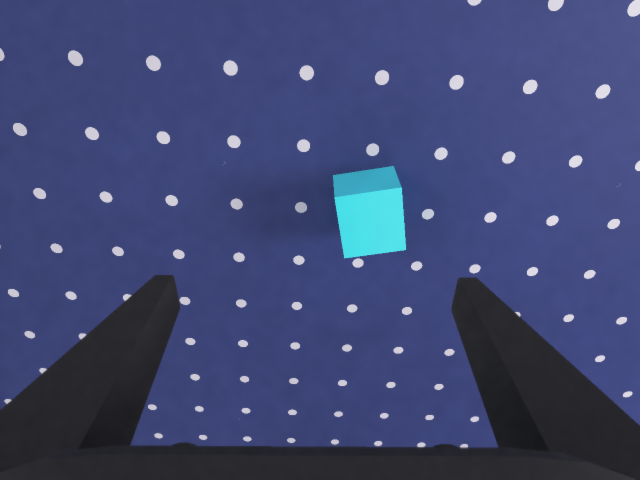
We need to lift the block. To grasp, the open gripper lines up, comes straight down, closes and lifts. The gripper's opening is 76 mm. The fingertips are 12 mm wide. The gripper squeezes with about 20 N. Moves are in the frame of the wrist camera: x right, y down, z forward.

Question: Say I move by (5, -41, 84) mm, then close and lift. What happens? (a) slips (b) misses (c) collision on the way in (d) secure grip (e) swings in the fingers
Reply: a

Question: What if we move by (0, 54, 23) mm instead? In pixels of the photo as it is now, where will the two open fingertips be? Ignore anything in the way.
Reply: (200, 449) and (433, 450)

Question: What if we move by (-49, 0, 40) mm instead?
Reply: (79, 278) and (287, 279)

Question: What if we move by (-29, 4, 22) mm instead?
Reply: (108, 295) and (343, 297)
